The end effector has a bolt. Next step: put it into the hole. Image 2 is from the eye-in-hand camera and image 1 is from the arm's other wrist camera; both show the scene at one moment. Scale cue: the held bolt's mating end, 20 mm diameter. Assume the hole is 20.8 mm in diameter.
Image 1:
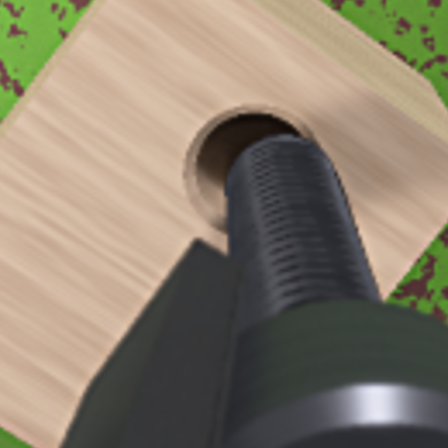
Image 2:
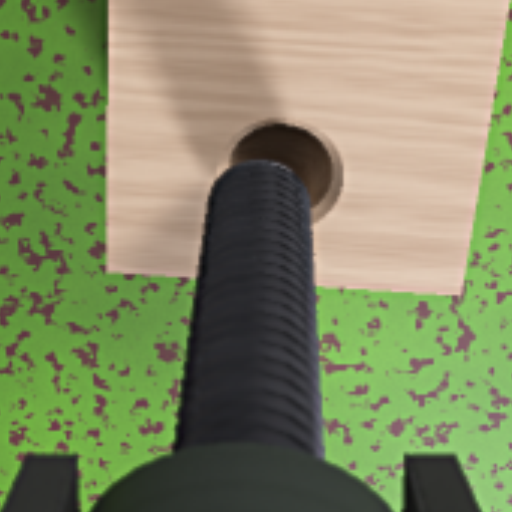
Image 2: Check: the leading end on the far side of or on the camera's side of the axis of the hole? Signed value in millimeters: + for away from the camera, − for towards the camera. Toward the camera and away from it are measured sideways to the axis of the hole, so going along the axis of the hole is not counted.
2.2

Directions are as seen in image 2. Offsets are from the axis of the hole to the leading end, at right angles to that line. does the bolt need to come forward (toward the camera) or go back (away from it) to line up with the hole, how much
forward, 2.2 mm

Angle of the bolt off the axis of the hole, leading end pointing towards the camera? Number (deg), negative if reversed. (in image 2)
2

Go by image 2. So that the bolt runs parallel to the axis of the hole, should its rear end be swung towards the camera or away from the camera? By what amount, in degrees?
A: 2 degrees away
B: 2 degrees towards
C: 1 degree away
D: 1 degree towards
B

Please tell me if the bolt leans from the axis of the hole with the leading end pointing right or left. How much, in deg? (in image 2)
0 degrees
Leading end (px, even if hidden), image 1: (282,188)
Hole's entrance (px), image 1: (254,172)
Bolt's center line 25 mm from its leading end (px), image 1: (294,248)
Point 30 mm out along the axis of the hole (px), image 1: (258,245)
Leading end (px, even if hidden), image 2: (258,203)
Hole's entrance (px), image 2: (280,176)
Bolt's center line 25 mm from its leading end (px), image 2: (255,279)
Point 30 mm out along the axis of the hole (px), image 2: (281,257)
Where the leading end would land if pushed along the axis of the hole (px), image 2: (259,186)
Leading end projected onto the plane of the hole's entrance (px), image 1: (280,174)

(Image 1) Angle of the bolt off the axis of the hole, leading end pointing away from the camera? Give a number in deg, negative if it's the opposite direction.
1
